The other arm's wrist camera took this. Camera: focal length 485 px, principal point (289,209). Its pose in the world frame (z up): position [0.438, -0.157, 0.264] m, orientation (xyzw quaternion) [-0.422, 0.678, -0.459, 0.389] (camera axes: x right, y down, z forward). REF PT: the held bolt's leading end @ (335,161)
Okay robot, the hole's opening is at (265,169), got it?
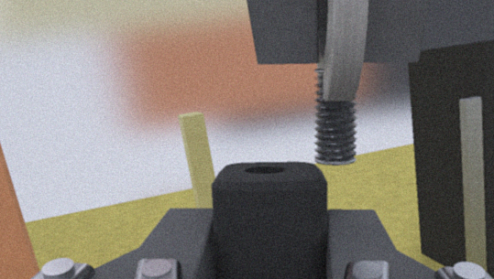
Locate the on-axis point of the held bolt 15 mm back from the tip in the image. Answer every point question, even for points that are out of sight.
(336,77)
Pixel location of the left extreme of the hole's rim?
(244,170)
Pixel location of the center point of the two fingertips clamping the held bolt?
(335,62)
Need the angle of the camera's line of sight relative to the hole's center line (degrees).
80
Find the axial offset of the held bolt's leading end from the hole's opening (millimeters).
2.4
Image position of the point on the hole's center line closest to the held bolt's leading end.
(265,157)
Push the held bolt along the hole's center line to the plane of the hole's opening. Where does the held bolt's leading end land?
(335,174)
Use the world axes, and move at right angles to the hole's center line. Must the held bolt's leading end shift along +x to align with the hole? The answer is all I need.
yes
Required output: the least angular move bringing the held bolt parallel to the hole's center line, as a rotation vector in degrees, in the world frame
[1, 2, 0]
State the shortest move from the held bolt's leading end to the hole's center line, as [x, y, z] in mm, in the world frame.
[9.3, 10.6, 1.6]
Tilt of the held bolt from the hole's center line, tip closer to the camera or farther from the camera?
farther
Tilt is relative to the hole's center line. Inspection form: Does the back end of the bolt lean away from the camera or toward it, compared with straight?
The back end leans 2° toward the camera.
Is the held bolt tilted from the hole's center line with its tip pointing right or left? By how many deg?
0 degrees
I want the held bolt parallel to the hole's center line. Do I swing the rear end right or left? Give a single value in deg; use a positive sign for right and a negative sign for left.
0
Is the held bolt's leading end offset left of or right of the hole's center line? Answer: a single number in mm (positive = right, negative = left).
13.4
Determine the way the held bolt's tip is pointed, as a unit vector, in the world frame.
[0.06, 0.11, -0.99]
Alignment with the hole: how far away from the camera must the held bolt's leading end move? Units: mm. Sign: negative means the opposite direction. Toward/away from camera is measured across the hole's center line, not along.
4.8
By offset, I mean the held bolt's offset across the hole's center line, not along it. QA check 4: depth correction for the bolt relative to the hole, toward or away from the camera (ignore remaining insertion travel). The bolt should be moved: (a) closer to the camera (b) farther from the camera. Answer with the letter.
b
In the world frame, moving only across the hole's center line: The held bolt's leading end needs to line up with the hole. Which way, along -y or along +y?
+y
